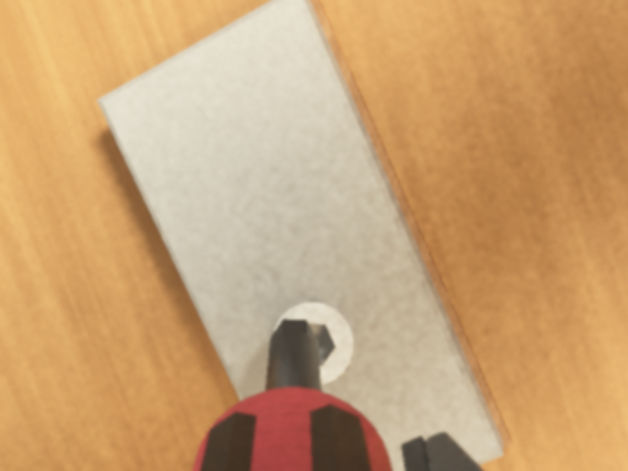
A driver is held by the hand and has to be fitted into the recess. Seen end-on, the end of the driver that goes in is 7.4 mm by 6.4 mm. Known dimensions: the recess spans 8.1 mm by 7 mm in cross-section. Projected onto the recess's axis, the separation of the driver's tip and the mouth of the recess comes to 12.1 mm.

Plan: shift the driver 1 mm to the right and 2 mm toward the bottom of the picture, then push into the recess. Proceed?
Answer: Not yet. Tilt the driver's back end 10.5 degrees to the left and 7.9 degrees toward the top of the picture, pivoting on its tip. Then make that move, and guide it straight in.
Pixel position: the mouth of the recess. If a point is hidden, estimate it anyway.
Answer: (312,344)
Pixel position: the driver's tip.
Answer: (293,338)
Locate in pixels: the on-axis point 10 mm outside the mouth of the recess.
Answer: (301,351)
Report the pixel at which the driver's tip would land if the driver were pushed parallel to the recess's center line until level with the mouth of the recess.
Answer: (307,330)
